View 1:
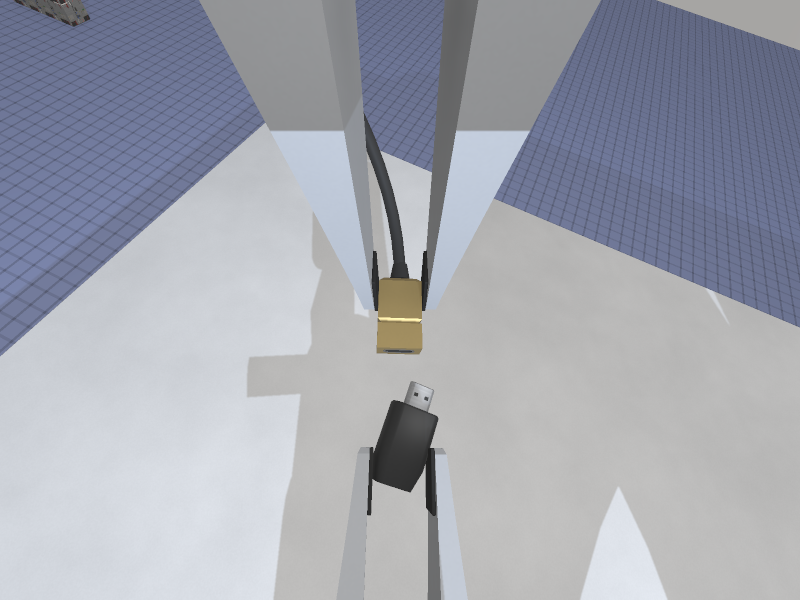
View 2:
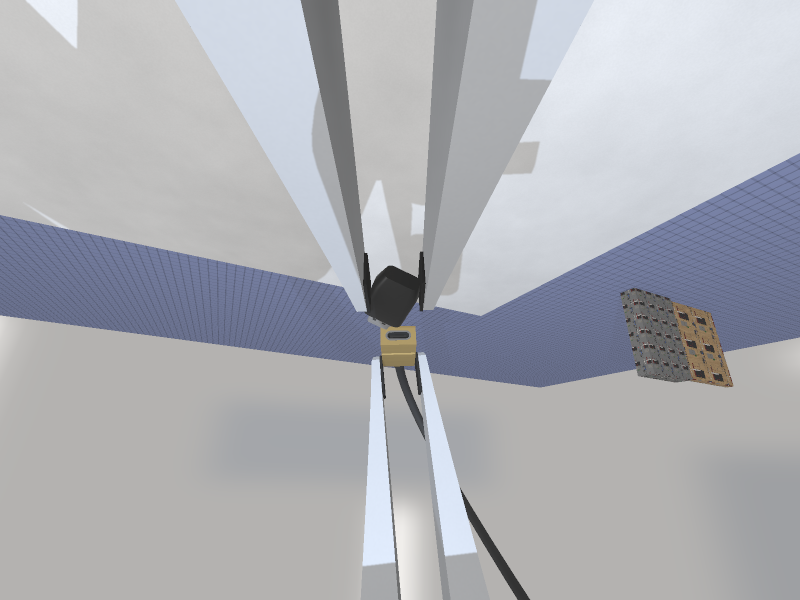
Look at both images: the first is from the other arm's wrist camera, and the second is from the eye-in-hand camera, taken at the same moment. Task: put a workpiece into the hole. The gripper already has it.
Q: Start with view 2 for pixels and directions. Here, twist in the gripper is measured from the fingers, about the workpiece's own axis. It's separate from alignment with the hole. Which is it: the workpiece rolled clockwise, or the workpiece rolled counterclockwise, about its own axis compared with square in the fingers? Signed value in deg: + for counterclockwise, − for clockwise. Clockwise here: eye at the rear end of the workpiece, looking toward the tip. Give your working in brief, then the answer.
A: Across its tip, its midline runs from (367, 318) to (387, 328)
Square in the fingers, that would run from (366, 321) to (388, 324)
So it's rolled about 20° clockwise
So: -20
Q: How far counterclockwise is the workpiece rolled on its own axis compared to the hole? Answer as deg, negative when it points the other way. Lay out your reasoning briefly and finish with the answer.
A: Across its tip, its midline runs from (367, 318) to (387, 328)
Matched to the hole, that would run from (366, 321) to (388, 324)
So it's rolled about 21° clockwise
So: -21
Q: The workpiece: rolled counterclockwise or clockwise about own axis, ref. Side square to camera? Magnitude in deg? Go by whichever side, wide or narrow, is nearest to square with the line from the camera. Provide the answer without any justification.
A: counterclockwise, 4°
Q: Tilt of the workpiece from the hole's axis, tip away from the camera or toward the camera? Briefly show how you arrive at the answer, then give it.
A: Tip at (377, 323)
20 mm back along its center line: (394, 293)
If it were straight, that would be at (374, 294)
The difference has a component of 1.3 px away from the camera
At about 2.61 px/mm, that's 1.3 / 2.61 = 0.5 mm
Its rear end leans asin(0.5 / 20) = 1° that way, so its tip points toward the camera
So: toward
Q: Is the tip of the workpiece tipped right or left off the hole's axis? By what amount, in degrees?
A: left, 18°
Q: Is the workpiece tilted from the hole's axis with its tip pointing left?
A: yes
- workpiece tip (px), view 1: (422, 385)
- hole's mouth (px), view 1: (398, 351)
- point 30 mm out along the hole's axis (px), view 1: (397, 454)
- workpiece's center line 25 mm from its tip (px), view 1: (395, 471)
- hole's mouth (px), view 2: (398, 335)
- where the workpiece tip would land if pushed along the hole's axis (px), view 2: (379, 336)
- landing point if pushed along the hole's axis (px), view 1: (422, 351)
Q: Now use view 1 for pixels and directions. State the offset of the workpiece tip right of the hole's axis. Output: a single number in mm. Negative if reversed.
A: 7.4
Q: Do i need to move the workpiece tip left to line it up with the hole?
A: yes
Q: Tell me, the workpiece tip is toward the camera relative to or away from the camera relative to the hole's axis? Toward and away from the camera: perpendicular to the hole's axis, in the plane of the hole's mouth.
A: away
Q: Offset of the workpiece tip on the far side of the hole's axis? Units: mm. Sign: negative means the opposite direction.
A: 0.7
